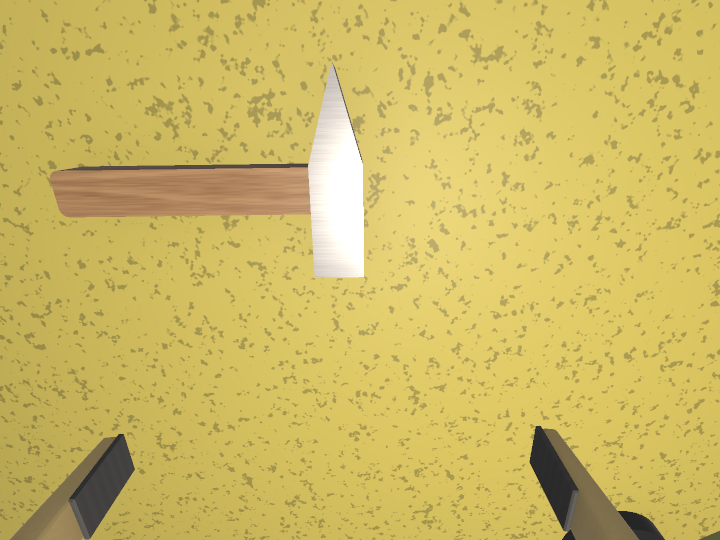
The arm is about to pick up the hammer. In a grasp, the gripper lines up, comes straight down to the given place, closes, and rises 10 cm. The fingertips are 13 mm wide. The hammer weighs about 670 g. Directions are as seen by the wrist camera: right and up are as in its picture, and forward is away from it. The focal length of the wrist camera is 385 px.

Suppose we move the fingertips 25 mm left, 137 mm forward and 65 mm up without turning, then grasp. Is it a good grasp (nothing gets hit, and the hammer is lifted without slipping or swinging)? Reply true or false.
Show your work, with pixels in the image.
Open fingertips: (220, 243) and (392, 239)
Their height above the table: 13 mm
Way in: clear.
The fingers overlap it by 16 mm from their tips.
Width at the pads: 32 mm
Once gripped, the pads press on it about 10° from head-on.
Weight: about 670 g
Center of mass: (326, 195), 28 mm horizontally from the middle of where it's gripped
That's more twist than the pads can resist.
Answer: false
